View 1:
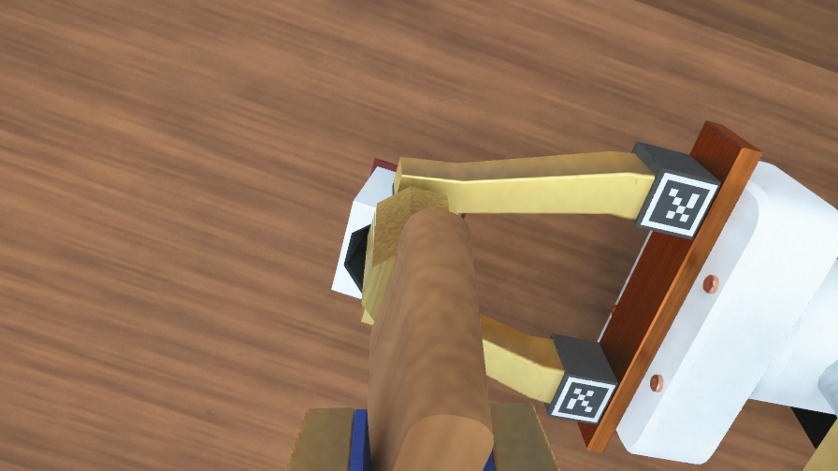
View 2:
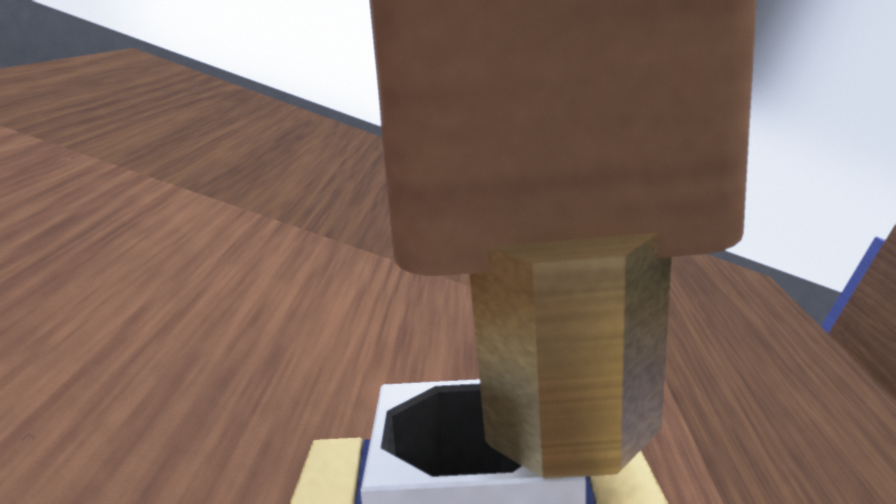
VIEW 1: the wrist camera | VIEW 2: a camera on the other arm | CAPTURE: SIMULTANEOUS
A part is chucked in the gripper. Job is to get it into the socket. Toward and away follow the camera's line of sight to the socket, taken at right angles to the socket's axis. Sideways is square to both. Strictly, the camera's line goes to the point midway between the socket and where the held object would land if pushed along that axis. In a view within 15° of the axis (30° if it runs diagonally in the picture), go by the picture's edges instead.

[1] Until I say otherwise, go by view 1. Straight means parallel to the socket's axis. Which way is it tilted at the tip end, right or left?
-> left

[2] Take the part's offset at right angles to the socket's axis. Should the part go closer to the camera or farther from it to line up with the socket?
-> Farther

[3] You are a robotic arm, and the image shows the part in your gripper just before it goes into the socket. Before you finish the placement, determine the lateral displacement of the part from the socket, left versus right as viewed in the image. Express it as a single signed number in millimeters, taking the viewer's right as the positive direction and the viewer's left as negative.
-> +2.2 mm

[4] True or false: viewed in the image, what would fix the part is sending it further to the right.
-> False

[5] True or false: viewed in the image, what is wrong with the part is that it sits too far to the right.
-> True
